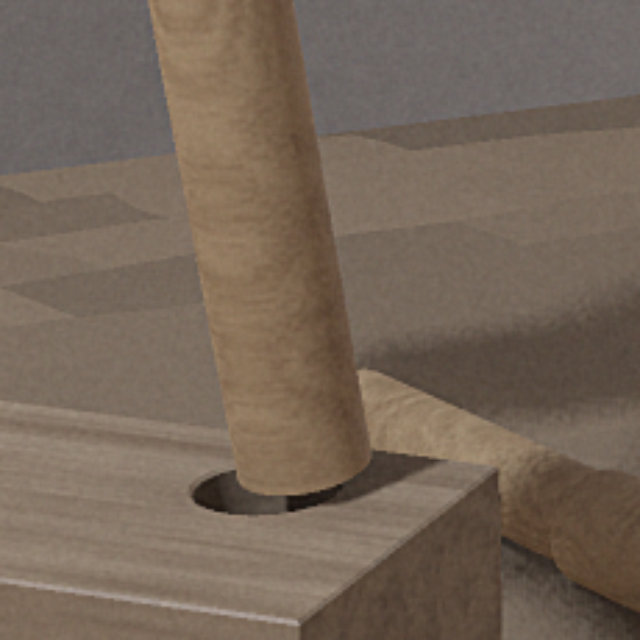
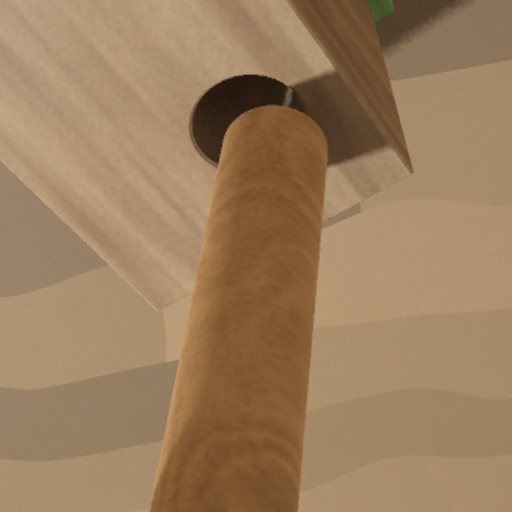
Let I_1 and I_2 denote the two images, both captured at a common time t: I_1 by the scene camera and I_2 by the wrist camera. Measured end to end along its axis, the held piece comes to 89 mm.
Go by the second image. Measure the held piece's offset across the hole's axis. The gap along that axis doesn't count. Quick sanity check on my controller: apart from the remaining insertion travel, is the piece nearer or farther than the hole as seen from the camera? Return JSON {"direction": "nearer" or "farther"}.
{"direction": "farther"}
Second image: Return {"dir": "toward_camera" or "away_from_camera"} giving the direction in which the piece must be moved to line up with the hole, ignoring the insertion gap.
{"dir": "toward_camera"}
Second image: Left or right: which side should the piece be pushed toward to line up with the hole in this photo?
left
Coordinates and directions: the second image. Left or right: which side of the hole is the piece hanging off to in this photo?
right
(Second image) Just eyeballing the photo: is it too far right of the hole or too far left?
It's too far right.
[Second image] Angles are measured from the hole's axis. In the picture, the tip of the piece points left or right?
right
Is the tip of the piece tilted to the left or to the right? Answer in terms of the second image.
The tip is tilted to the right.
